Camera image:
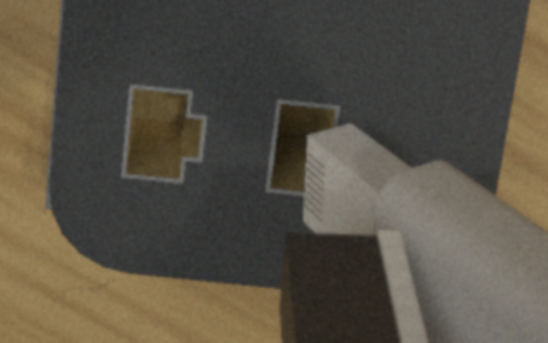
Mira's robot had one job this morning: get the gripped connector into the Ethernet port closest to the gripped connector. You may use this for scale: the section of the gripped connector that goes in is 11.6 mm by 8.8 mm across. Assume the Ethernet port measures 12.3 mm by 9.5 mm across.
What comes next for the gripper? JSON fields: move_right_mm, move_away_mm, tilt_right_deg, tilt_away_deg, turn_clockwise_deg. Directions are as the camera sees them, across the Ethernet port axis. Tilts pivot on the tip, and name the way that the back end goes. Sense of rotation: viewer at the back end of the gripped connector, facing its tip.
{"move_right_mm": -2.4, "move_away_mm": -0.6, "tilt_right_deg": -29, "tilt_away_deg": -8, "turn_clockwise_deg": 4}

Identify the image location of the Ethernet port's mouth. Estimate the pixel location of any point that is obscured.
[302, 149]

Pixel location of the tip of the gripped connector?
[325, 170]

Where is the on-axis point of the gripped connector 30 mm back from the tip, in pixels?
[515, 331]

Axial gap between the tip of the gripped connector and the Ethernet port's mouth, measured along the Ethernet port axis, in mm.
5.0 mm

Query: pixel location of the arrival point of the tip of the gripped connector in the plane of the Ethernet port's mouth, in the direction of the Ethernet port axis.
[321, 149]

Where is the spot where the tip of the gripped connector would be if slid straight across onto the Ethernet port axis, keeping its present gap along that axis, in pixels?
[306, 170]
